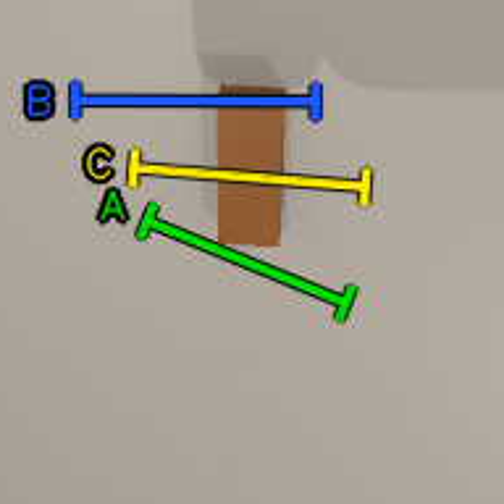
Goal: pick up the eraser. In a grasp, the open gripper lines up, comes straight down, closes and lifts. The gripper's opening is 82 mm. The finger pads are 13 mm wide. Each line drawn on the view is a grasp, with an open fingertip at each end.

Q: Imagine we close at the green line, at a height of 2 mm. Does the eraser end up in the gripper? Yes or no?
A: No
